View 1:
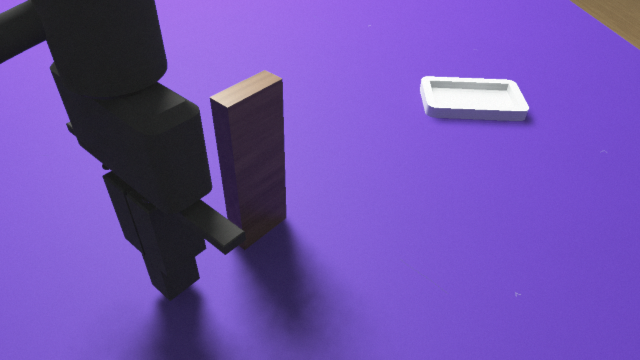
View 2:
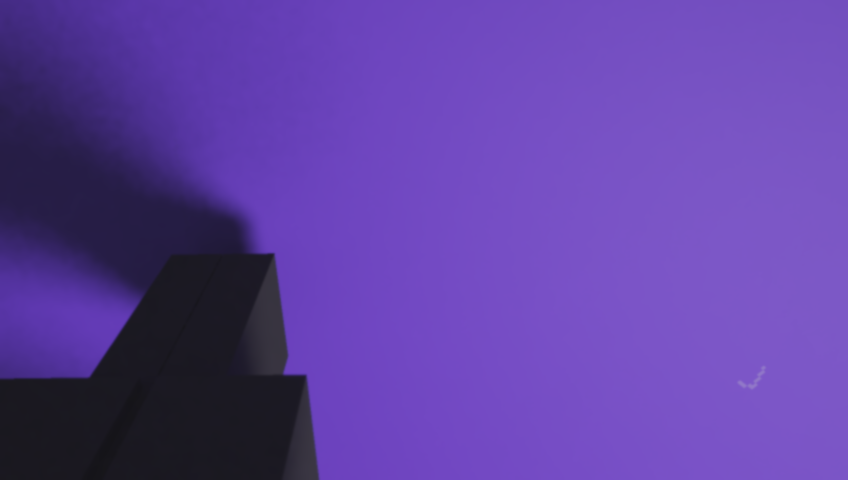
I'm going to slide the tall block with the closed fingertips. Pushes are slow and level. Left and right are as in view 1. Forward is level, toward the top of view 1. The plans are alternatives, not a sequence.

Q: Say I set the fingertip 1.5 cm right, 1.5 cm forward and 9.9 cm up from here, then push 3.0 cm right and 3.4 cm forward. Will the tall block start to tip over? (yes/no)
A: yes

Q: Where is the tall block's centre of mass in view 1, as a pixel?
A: (253, 166)

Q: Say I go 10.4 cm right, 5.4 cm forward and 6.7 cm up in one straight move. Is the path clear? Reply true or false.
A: false

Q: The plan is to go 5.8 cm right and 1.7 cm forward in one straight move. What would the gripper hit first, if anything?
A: The tall block
